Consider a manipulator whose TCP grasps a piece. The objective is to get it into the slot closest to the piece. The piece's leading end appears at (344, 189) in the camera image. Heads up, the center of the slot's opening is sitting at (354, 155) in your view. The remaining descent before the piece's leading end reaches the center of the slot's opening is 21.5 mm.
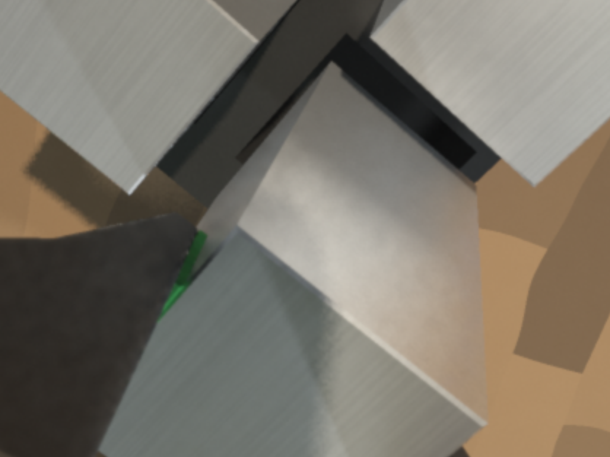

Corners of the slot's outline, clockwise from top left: (346, 32), (477, 152), (360, 264), (234, 157)
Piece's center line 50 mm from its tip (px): (307, 301)
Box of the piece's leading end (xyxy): [221, 64, 472, 301]
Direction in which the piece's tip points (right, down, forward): [0.12, -0.41, 0.91]
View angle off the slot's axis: 21 deg
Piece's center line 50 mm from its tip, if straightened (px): (311, 304)
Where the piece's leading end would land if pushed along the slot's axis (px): (354, 155)
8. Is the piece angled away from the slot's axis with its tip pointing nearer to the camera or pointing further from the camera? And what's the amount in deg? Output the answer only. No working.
0 deg
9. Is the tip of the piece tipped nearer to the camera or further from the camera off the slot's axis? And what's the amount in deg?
0 deg
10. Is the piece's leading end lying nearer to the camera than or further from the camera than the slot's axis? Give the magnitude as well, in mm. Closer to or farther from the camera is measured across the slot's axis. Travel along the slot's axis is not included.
Further, 0.2 mm
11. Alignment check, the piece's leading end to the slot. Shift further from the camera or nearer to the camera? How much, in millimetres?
Nearer, 0.2 mm
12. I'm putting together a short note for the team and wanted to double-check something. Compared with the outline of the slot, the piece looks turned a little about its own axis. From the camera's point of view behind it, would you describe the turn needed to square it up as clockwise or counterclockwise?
Clockwise
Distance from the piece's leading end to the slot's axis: 0.2 mm
